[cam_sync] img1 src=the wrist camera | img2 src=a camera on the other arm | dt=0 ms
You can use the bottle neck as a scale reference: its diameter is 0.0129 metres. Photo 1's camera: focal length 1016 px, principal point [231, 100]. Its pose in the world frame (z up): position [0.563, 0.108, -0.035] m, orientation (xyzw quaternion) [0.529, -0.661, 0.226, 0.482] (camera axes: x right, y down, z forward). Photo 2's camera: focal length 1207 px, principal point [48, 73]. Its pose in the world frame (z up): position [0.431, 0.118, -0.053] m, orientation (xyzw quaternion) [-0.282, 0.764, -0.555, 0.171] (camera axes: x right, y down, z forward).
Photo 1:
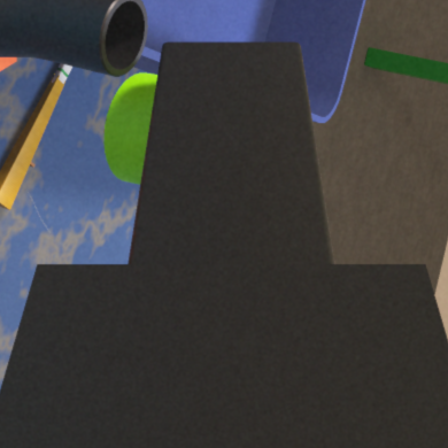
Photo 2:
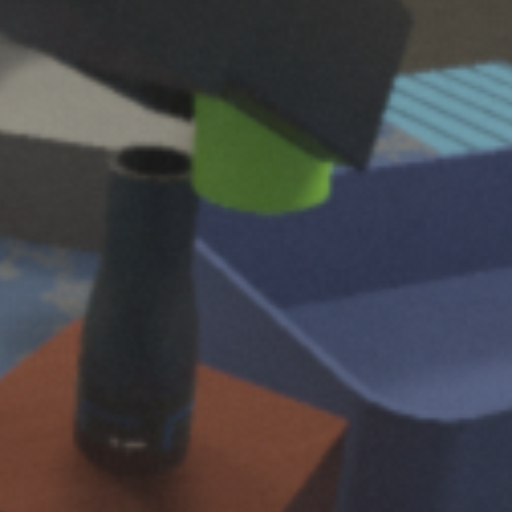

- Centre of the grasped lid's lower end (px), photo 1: [135, 127]
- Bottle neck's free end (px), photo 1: [125, 35]
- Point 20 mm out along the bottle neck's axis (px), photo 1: [242, 61]
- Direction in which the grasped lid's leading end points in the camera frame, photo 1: [-0.87, -0.14, 0.47]
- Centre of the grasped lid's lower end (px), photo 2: [260, 187]
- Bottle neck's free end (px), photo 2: [155, 161]
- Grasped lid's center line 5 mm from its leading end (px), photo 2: [261, 150]
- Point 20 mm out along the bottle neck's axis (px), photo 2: [167, 20]
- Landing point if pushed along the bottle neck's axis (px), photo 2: [259, 192]
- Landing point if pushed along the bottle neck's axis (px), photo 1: [130, 126]

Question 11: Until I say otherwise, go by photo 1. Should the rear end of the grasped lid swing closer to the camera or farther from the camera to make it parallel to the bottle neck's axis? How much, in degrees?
Farther, 2°

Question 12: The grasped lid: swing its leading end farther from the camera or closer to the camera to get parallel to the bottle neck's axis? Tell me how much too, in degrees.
Closer, 2°

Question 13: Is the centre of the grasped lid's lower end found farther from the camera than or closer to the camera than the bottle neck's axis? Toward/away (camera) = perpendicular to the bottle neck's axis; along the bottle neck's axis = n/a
Farther

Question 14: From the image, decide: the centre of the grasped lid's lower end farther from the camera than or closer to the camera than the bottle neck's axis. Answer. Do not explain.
Farther

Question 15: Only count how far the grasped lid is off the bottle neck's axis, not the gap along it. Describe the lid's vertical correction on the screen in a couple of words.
Move it up
